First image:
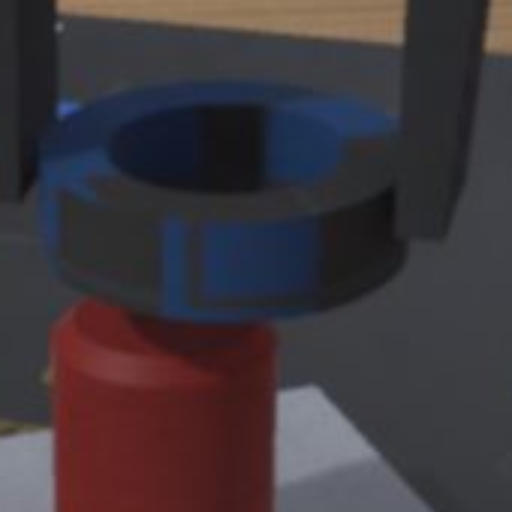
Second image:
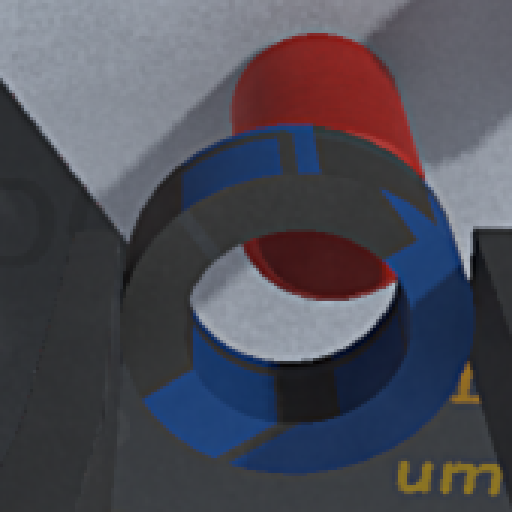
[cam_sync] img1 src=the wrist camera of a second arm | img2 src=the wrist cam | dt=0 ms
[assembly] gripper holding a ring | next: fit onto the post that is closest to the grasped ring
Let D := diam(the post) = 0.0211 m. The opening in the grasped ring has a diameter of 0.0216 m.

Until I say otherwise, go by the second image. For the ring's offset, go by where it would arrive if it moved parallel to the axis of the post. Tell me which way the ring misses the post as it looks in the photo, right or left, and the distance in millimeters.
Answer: Left, 5.4 millimeters

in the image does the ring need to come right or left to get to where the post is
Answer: right
